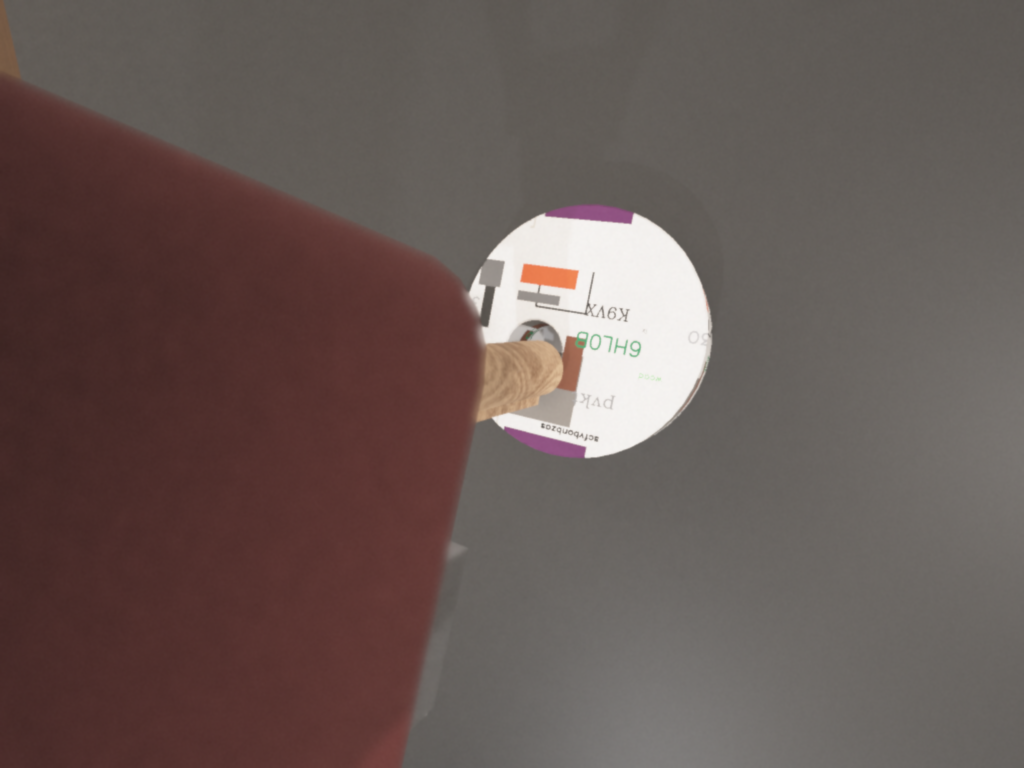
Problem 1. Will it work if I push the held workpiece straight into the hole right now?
No. Swing the held workpiece's rear end 7.3 deg toward the top of the picture and 6.0 deg to the near side, pivoting on its tip. Move the held workpiece 6.5 mm toward the top of the picture and 4.8 mm to the far side. Then push it straight in.
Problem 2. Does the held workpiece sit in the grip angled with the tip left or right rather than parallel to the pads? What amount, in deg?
5.4 deg right
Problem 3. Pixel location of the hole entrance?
[533, 349]
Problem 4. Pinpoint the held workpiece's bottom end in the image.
[537, 367]
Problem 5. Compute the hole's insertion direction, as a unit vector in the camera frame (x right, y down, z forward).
[0.39, 0.01, 0.92]
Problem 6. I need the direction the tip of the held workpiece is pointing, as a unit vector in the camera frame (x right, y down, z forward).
[0.49, -0.10, 0.86]
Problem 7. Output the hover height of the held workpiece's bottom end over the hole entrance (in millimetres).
4.9
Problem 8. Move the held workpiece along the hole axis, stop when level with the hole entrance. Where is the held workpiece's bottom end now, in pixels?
[542, 368]
